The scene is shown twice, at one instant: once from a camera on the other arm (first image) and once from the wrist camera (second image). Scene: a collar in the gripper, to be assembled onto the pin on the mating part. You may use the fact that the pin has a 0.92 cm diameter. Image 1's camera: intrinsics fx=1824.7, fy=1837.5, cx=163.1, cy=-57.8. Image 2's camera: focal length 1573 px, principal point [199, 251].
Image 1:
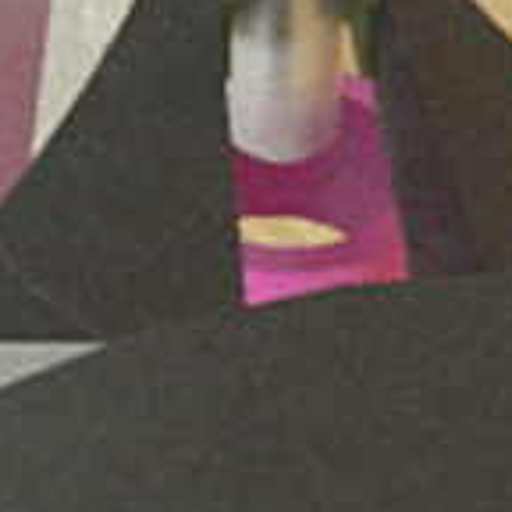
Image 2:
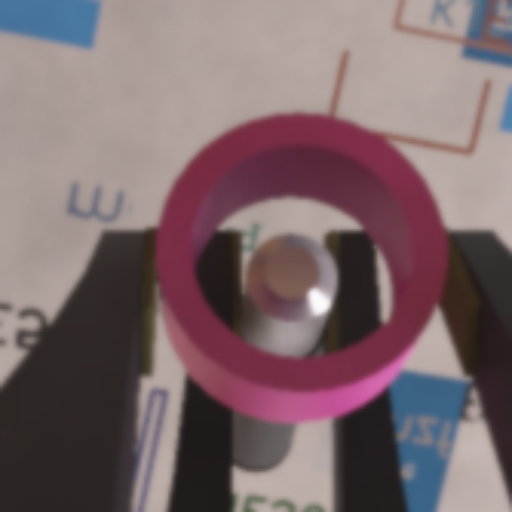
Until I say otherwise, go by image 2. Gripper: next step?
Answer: It's lined up and straight, so slide it straight on.
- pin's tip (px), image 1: [280, 139]
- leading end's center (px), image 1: [283, 158]
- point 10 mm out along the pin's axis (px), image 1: [276, 229]
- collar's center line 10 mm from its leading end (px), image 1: [279, 249]
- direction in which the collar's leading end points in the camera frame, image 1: [0.00, -0.82, -0.57]
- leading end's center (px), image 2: [291, 293]
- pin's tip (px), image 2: [292, 272]
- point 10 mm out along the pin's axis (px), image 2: [298, 244]
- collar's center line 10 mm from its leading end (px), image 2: [297, 266]
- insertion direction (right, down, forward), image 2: [0.00, 0.28, 0.96]
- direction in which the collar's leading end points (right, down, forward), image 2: [0.00, 0.28, 0.96]
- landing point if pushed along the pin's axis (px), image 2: [291, 293]
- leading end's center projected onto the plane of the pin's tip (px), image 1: [283, 157]
